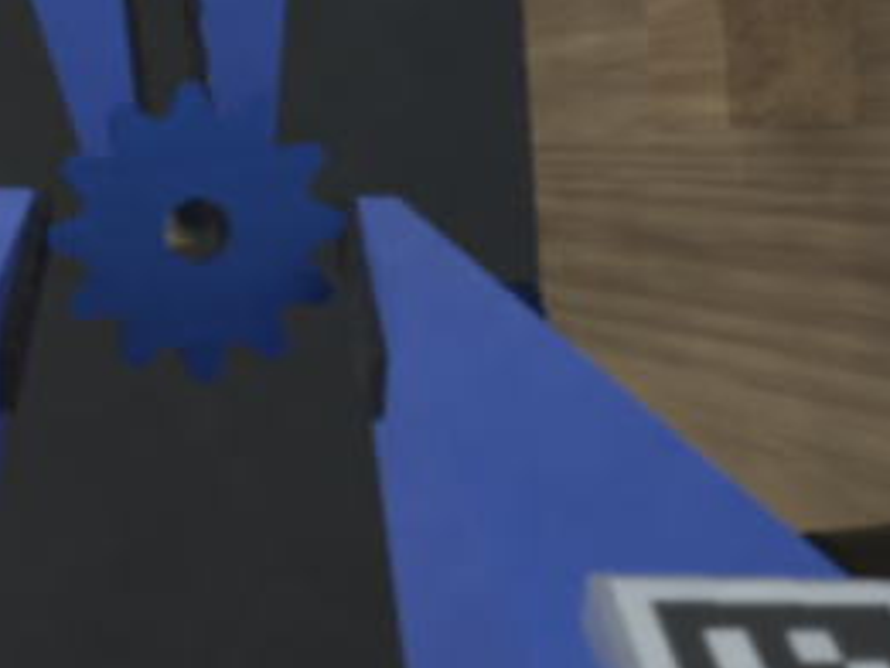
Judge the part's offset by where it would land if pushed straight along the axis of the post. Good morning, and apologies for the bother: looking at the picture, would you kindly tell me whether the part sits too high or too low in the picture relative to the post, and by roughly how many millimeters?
Too low, by 2 mm
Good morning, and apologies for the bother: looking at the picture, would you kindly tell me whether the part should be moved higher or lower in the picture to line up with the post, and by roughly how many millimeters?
Higher, by 2 mm
